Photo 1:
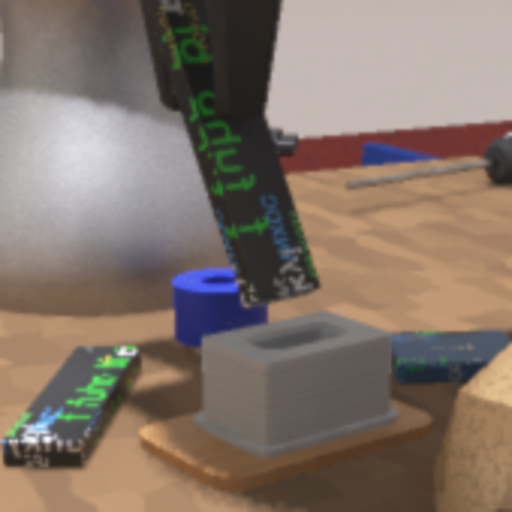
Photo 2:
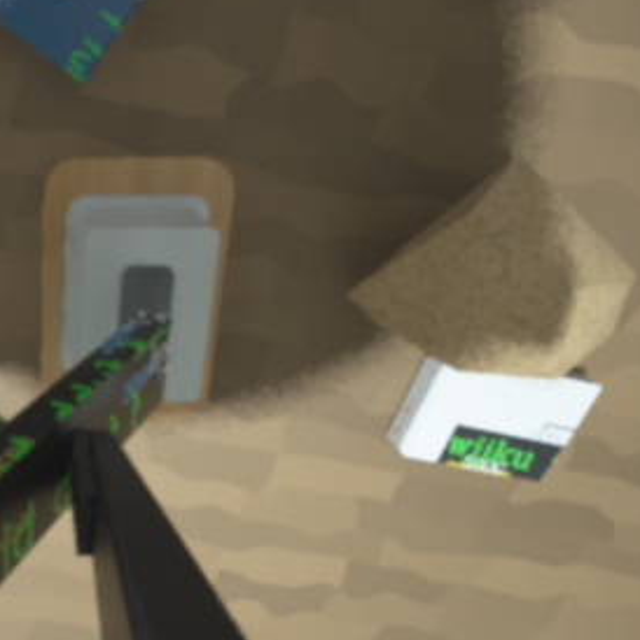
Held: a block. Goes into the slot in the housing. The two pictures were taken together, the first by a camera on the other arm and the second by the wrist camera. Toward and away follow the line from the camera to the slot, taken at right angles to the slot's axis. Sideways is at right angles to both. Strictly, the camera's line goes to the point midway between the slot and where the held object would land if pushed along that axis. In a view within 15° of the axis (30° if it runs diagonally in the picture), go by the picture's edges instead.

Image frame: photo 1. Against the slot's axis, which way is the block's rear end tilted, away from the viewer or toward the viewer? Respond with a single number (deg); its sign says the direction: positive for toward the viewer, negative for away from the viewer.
-24
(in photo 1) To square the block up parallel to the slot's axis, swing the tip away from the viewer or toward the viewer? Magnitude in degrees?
Away, 24 degrees
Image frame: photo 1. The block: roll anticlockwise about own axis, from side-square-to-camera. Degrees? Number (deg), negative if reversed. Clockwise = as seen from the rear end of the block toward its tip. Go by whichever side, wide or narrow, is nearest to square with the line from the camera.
+36
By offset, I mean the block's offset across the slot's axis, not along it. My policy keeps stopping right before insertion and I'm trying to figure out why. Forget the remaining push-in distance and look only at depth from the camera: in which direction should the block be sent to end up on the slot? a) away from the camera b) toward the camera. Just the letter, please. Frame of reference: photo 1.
a
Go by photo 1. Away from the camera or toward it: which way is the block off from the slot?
toward
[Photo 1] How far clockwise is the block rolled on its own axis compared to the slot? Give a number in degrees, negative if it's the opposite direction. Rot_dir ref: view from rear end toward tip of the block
0
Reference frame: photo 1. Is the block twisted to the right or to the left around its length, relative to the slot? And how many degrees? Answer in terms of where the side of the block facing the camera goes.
0 degrees
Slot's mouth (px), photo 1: (296, 335)
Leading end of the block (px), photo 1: (283, 298)
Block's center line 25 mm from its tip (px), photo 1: (244, 177)
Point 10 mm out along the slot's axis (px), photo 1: (297, 287)
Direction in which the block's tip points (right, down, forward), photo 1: [0.31, 0.95, 0.01]
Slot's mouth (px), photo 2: (145, 319)
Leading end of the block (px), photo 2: (152, 356)
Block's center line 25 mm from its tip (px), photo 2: (91, 416)
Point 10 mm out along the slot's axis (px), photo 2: (154, 340)
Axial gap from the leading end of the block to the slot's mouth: 8 mm
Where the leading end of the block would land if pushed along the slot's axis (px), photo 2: (144, 338)
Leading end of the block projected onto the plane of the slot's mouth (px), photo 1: (283, 339)
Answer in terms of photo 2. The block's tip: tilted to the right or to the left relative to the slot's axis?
Right
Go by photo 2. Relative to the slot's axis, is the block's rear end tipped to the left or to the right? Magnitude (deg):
Left, 27 degrees
